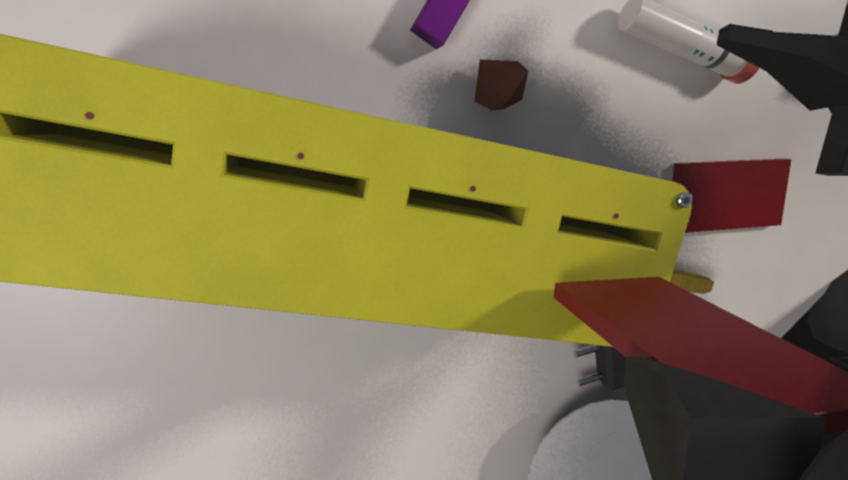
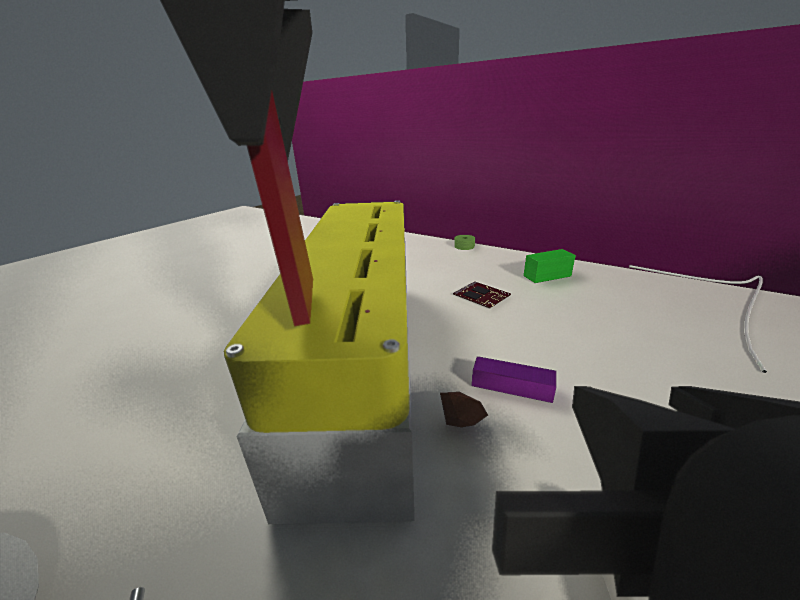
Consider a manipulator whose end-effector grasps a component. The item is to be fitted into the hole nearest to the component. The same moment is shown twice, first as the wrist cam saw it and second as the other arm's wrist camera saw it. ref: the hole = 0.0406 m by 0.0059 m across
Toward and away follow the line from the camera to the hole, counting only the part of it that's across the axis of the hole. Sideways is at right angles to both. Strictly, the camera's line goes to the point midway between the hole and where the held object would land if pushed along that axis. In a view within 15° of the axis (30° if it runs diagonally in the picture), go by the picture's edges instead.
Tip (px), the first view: (607, 286)
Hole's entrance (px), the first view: (611, 233)
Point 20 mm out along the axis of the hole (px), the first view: (648, 246)
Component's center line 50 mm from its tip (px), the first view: (719, 357)
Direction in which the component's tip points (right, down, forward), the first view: [-0.21, -0.27, 0.94]
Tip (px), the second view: (305, 300)
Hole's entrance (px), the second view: (351, 312)
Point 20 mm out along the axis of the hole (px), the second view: (346, 266)
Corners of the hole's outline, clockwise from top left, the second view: (350, 290), (363, 289), (352, 340), (336, 341)
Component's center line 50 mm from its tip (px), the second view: (273, 167)
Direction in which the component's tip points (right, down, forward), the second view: [0.09, 0.88, 0.46]
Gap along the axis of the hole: 6.1 mm
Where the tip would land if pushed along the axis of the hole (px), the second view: (307, 313)
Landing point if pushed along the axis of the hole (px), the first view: (597, 281)
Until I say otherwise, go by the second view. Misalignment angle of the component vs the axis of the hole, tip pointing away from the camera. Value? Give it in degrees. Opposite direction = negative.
-1
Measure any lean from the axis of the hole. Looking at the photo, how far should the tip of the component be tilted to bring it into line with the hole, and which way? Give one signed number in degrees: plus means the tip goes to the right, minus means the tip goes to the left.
-3°
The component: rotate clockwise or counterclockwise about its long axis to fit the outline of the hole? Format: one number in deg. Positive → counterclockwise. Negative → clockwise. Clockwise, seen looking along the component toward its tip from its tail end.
-11
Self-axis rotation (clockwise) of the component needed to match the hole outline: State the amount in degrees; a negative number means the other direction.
11
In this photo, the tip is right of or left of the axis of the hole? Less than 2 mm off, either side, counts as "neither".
Left
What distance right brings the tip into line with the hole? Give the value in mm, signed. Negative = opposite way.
17.3
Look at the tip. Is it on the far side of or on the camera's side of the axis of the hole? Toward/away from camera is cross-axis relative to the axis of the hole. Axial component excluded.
Far side
